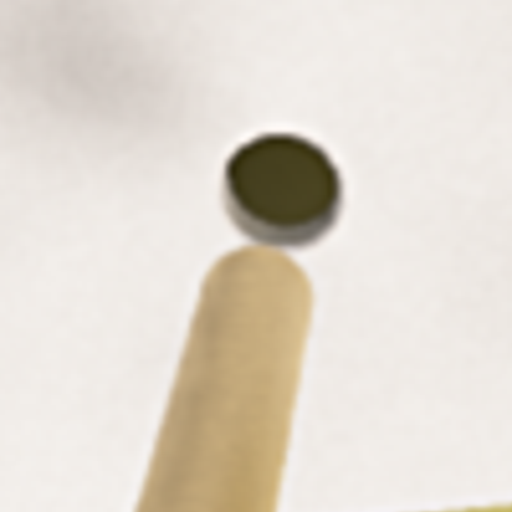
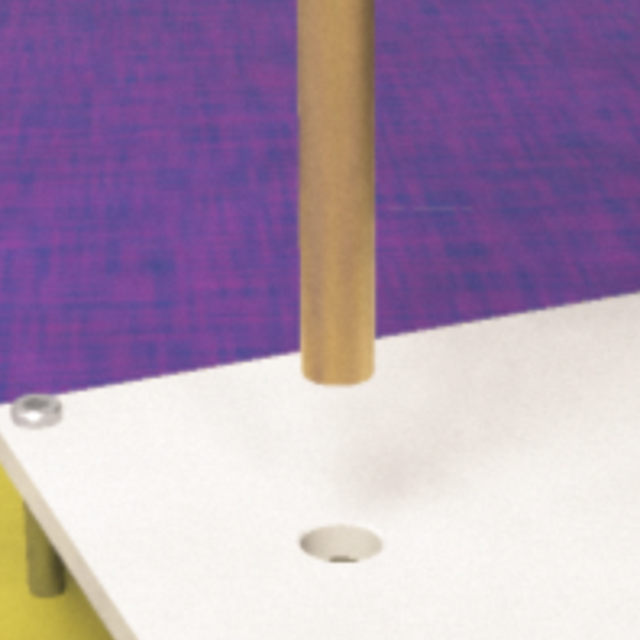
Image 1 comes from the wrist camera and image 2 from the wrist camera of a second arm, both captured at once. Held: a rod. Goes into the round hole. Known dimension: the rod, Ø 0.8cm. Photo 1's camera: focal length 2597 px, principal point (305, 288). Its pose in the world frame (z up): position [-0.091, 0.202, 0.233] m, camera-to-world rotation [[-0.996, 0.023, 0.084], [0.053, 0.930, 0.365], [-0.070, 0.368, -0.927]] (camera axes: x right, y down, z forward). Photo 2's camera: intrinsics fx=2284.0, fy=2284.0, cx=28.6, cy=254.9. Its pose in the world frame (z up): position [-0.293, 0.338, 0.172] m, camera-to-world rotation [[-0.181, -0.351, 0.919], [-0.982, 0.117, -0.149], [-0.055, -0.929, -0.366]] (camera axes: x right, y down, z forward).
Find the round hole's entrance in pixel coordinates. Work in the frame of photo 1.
(279, 192)

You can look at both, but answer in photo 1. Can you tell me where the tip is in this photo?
(256, 299)

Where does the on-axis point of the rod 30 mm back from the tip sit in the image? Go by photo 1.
(211, 490)

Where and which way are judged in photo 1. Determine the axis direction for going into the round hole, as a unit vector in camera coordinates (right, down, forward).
[0.07, -0.37, 0.93]

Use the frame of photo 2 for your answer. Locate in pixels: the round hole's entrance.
(341, 540)

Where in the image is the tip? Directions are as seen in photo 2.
(337, 371)

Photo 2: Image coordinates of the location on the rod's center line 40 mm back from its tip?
(335, 19)

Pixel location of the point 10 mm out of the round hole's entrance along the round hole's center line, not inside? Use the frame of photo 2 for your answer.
(341, 461)

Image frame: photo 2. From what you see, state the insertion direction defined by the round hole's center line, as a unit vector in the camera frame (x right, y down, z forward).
[0.06, 0.93, 0.37]

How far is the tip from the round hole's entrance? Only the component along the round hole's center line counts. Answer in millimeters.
21 mm

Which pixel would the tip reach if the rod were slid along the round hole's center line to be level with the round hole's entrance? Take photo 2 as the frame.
(338, 541)

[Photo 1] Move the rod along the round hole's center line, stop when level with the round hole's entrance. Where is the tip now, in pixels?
(280, 196)

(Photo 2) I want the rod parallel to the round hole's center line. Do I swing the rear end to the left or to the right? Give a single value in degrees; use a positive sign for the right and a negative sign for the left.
0

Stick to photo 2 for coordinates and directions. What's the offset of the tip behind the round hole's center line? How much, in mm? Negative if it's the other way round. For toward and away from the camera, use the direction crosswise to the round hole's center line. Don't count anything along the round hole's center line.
0

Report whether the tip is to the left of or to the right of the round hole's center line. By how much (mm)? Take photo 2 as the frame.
0 mm
